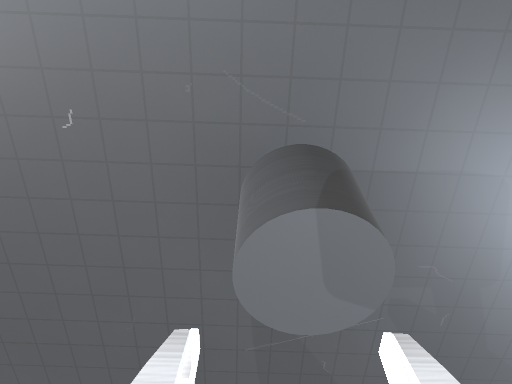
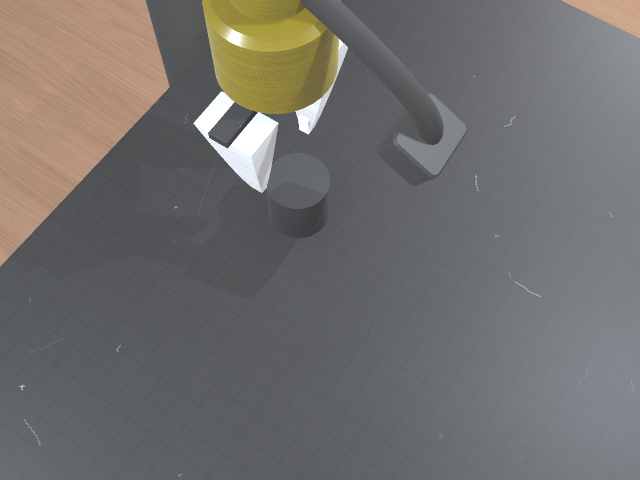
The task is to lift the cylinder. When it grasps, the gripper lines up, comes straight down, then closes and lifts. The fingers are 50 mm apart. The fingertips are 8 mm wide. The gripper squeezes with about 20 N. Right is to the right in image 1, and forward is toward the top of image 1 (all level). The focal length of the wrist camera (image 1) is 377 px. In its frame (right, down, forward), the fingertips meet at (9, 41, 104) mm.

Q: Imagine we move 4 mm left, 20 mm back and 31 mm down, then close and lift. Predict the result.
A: The fingers miss it, and close on air.

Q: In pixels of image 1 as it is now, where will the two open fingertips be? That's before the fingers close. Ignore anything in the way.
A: (203, 307) and (337, 310)

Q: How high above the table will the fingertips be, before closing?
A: 21 mm

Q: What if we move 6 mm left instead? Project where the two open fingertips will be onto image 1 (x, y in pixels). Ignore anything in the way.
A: (178, 337) and (359, 341)

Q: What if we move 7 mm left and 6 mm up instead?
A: (170, 355) and (360, 359)

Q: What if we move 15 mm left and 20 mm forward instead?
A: (135, 281) and (333, 285)
